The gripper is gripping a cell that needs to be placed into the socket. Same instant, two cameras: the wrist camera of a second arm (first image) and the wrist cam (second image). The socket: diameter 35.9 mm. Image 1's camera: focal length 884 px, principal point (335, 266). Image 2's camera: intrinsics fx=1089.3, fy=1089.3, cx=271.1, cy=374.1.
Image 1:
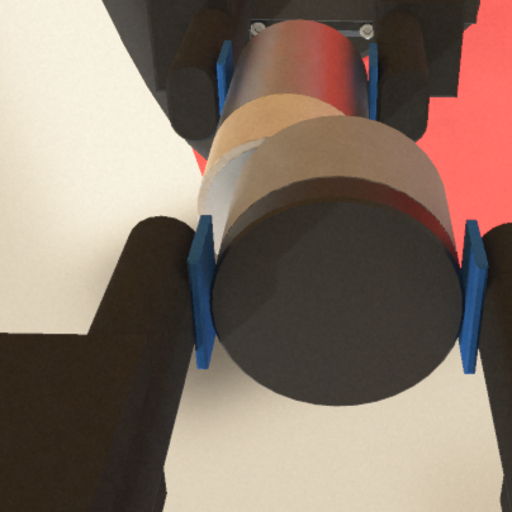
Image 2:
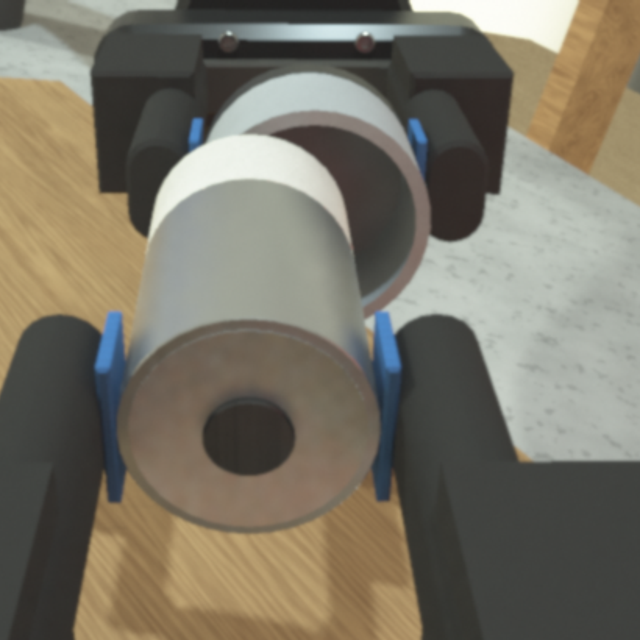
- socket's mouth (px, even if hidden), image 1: (339, 216)
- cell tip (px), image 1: (283, 215)
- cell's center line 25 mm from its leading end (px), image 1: (291, 153)
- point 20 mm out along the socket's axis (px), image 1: (340, 169)
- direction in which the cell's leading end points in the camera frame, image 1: [-0.02, 0.58, -0.82]
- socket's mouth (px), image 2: (312, 227)
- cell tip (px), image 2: (249, 226)
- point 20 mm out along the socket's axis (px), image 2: (317, 275)
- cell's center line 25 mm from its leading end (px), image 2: (249, 296)
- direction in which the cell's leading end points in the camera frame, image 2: [-0.01, -0.54, 0.84]
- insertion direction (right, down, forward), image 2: [-0.01, -0.49, 0.87]
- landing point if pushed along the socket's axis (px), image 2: (249, 224)
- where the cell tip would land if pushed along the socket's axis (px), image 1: (282, 217)

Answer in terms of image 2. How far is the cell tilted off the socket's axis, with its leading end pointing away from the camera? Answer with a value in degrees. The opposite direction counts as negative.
-3

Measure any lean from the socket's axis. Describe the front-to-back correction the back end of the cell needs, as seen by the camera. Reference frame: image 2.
Leaning toward the camera

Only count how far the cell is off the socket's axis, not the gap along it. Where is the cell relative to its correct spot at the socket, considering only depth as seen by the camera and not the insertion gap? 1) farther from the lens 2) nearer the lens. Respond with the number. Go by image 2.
2

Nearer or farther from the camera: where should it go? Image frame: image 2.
farther

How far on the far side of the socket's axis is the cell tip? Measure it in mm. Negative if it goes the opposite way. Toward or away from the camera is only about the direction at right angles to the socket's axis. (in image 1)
+1.2

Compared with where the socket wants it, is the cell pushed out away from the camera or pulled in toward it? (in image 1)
Pushed out
